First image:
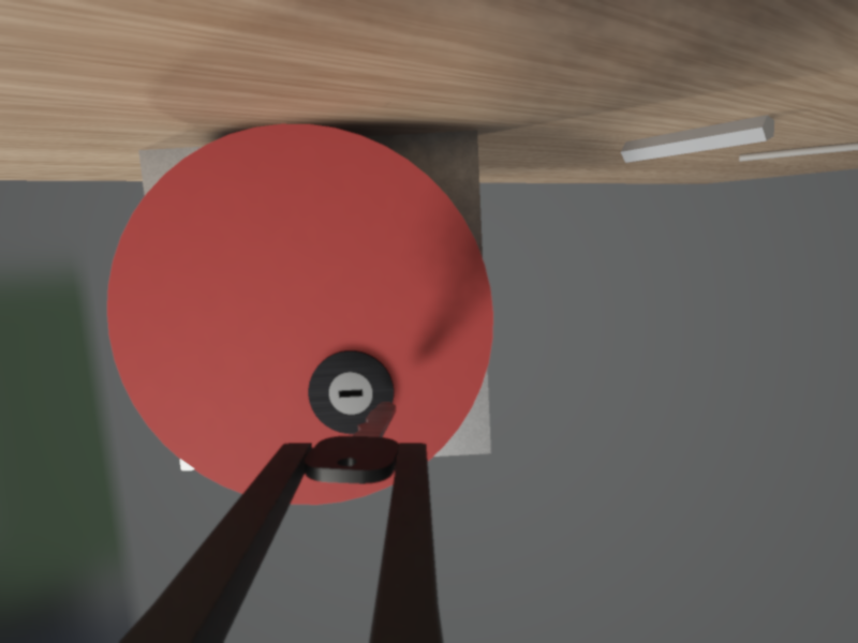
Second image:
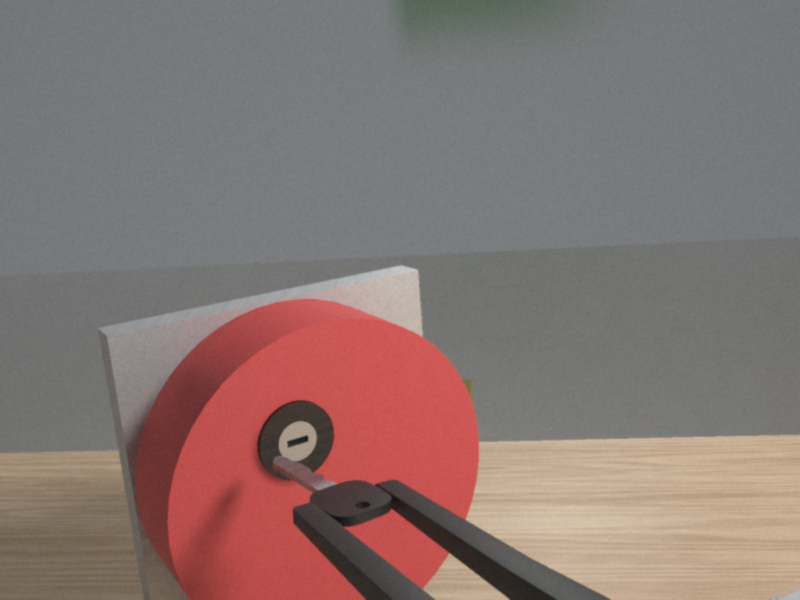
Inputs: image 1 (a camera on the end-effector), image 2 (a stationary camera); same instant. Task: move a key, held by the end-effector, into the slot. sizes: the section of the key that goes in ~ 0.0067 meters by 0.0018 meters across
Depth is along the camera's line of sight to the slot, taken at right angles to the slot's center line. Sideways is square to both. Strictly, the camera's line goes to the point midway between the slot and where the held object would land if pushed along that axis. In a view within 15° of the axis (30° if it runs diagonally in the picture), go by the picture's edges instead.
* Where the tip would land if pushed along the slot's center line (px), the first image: (388, 394)
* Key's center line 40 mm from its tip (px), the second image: (356, 506)
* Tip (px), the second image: (277, 459)
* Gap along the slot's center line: 10 mm
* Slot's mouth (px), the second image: (297, 441)
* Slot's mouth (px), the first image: (350, 393)
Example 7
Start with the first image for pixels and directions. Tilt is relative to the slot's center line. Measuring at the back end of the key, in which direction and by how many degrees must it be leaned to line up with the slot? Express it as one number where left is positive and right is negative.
-6°
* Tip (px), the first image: (385, 404)
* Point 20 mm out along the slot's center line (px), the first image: (340, 415)
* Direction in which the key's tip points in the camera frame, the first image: [0.11, -0.16, 0.98]
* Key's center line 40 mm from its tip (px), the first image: (350, 463)
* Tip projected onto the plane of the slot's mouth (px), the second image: (264, 448)
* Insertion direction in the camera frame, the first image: [0.00, -0.16, 0.99]
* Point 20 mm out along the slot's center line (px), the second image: (327, 462)
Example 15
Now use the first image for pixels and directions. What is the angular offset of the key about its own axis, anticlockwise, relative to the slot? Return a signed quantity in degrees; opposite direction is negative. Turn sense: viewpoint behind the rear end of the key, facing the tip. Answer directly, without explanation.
-3
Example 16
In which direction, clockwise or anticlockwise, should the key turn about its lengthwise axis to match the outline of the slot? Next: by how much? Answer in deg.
Anticlockwise, 3 degrees
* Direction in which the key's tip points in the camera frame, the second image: [-0.62, -0.17, 0.77]
